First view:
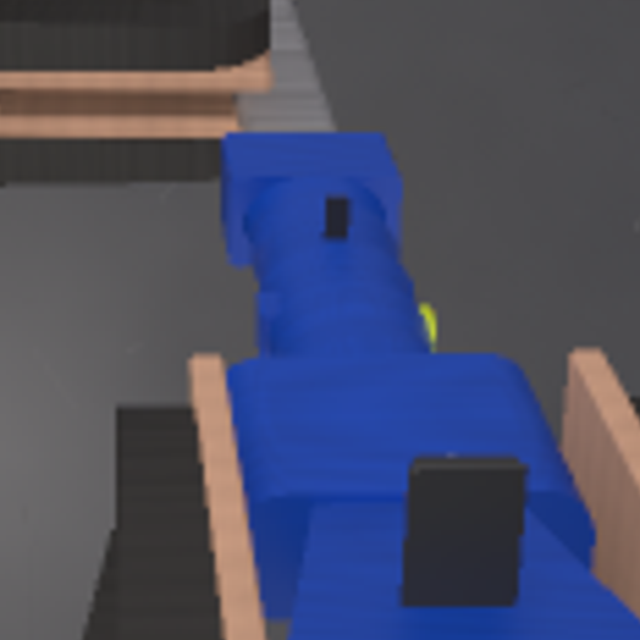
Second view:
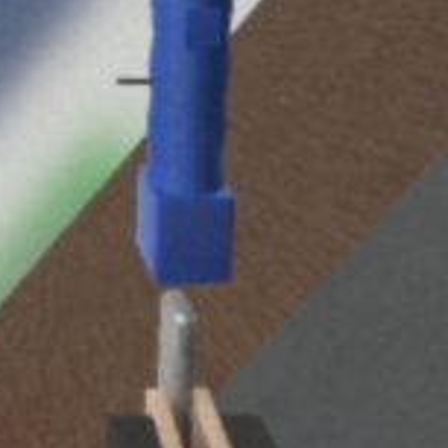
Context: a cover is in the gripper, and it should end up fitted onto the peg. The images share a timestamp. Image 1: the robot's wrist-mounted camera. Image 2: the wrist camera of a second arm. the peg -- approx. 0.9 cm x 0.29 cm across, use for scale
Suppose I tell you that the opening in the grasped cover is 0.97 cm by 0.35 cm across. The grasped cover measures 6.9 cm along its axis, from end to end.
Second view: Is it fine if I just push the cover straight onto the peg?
Yes. It's lined up and straight, so slide it straight on.
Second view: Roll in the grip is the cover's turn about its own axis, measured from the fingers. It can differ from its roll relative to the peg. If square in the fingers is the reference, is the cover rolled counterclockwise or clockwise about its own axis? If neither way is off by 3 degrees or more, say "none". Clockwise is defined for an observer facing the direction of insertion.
none
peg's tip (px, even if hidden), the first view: [294, 150]
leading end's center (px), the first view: [300, 173]
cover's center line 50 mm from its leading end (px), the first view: [401, 517]
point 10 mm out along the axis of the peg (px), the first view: [308, 198]
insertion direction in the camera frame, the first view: [-0.01, -0.34, 0.94]
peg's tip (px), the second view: [178, 302]
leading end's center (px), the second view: [180, 261]
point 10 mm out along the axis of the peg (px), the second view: [182, 218]
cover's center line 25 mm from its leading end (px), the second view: [190, 39]
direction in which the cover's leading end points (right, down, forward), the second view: [0.01, 0.96, 0.27]
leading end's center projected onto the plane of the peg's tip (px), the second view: [178, 302]
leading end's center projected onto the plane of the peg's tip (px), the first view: [294, 150]
